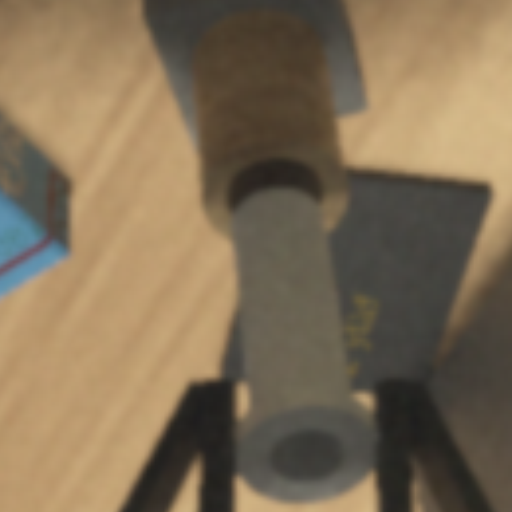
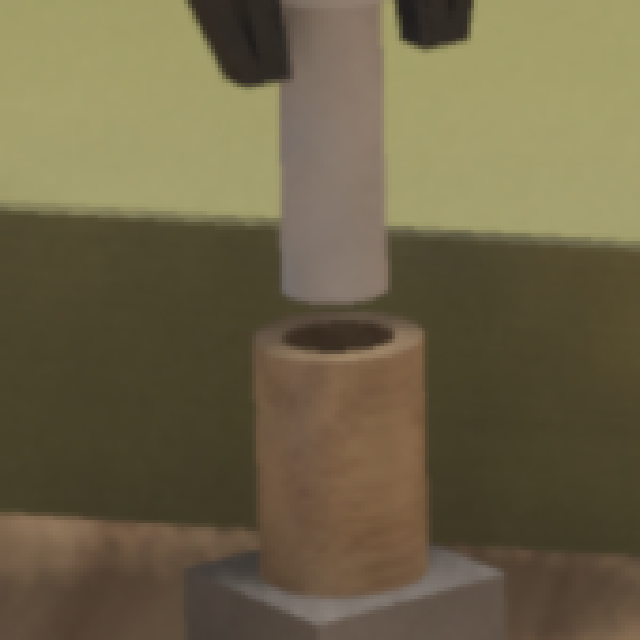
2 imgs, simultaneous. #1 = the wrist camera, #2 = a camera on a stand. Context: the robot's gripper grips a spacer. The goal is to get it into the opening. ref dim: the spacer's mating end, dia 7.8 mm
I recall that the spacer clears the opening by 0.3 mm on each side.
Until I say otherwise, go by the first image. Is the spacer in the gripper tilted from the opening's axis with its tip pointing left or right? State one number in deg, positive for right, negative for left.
0
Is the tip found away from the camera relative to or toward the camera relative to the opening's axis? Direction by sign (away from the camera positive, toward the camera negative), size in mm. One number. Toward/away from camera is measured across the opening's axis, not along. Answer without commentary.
-0.2
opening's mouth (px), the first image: (275, 195)
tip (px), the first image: (277, 223)
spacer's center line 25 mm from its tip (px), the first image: (307, 452)
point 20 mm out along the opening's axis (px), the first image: (296, 365)
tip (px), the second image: (334, 288)
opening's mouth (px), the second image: (338, 336)
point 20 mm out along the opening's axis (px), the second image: (331, 82)
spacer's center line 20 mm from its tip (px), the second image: (329, 33)
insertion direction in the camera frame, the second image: [-0.03, 0.96, 0.27]
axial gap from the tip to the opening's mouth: 3.8 mm
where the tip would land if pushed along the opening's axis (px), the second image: (336, 336)
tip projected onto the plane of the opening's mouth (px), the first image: (274, 194)
